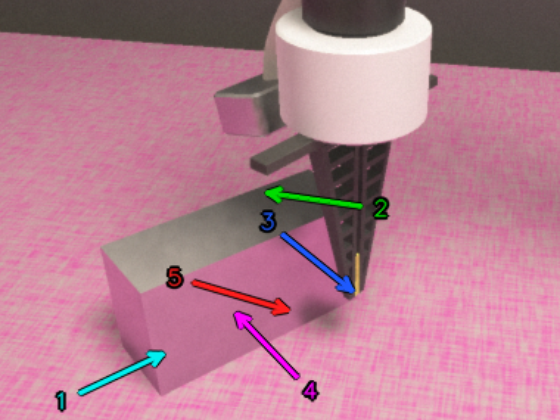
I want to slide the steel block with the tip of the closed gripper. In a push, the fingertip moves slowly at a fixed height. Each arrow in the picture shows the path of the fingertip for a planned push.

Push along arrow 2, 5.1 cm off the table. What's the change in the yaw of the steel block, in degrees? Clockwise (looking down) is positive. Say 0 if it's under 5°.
-25
